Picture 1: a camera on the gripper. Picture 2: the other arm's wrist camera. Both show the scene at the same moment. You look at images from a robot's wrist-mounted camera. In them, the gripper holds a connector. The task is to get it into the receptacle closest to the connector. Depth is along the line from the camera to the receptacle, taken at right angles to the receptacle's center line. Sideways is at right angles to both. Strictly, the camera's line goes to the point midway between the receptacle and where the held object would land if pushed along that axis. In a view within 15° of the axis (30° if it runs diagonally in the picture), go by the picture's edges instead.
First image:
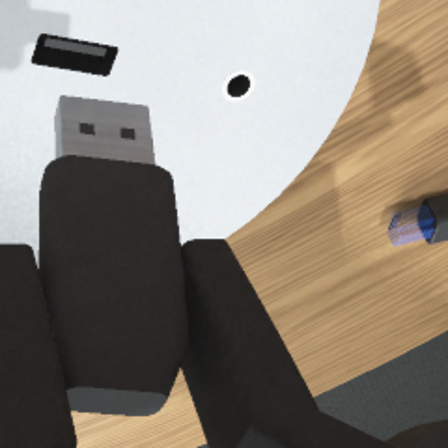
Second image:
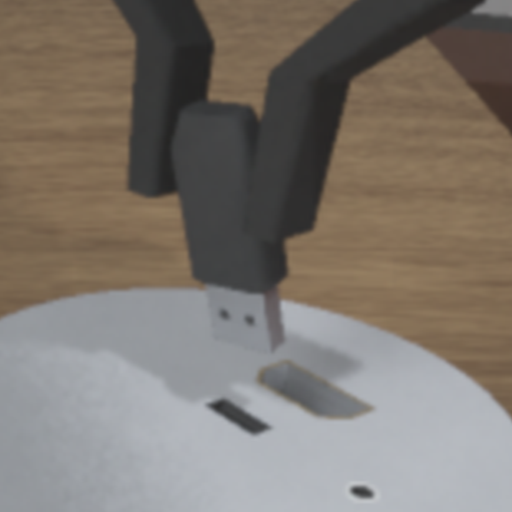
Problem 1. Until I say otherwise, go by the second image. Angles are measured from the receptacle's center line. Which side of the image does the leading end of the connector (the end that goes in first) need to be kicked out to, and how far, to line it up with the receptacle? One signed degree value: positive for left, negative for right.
15°
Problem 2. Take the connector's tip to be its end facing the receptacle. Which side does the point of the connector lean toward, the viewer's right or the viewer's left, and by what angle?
The viewer's right, 15°
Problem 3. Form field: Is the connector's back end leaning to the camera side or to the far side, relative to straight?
The back end leans 6° to the camera side.
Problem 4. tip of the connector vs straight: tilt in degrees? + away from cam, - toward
+6°
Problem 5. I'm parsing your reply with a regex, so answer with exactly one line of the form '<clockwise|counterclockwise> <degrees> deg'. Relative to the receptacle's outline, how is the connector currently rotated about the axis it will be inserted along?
counterclockwise 9 deg
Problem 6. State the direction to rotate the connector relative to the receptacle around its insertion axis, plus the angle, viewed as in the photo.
clockwise, 9°
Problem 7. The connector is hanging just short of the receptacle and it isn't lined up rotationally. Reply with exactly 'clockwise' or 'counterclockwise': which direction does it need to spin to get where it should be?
clockwise
